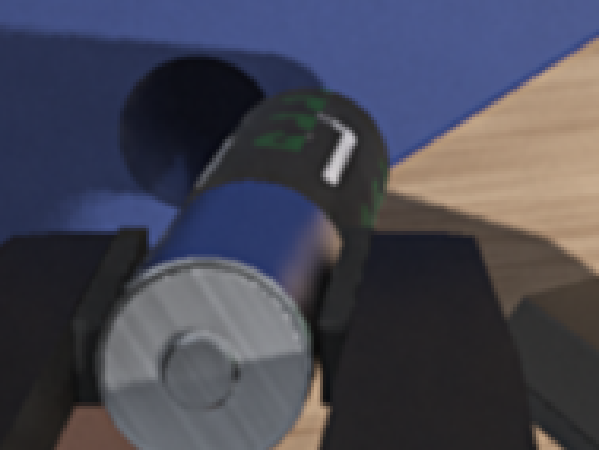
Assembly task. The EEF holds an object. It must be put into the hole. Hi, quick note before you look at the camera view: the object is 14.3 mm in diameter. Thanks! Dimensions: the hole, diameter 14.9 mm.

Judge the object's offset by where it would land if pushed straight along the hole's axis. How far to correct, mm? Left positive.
12.1 mm
